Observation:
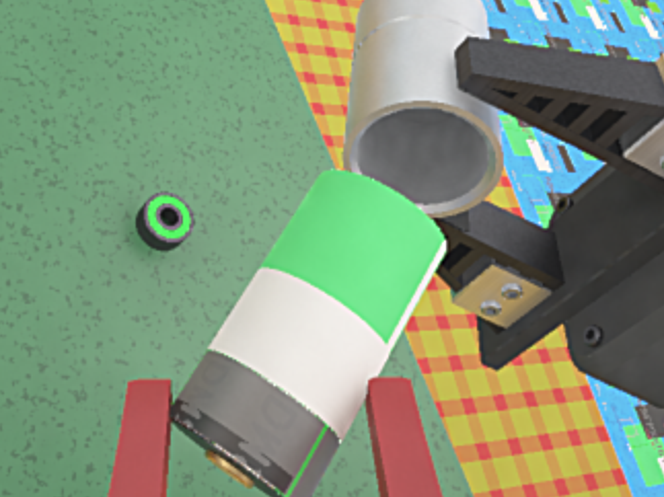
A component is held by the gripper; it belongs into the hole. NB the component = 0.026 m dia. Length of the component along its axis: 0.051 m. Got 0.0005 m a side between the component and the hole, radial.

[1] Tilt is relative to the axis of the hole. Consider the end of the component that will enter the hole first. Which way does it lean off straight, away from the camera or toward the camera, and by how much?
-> Toward the camera, 20.4°

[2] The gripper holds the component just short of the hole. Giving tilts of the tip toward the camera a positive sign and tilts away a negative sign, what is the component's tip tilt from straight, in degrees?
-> +20.4°

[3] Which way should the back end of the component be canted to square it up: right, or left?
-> It should be canted right.

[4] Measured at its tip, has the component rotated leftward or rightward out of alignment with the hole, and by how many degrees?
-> Rightward, 26.2°

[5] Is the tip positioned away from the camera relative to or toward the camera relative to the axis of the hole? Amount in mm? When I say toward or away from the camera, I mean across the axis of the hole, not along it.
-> 8.7 mm toward

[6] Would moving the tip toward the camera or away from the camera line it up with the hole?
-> Away
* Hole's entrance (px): (421, 162)
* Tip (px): (380, 213)
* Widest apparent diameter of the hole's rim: 133 px
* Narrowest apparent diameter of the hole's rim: 96 px
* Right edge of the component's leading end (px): (447, 246)
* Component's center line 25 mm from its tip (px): (311, 330)
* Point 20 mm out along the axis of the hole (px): (421, 233)
